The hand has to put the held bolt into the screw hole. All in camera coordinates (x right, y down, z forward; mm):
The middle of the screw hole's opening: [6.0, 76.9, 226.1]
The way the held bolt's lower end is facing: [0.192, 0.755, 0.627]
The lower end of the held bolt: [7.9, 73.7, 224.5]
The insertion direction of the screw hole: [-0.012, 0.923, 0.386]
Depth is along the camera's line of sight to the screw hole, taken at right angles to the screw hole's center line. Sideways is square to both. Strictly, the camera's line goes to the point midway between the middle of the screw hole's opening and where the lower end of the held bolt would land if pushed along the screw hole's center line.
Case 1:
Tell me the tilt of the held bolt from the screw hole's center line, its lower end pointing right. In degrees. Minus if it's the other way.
+11
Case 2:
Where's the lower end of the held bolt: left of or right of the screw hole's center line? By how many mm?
right, 1.9 mm
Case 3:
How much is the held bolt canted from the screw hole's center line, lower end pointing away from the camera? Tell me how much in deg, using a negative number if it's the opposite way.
+18
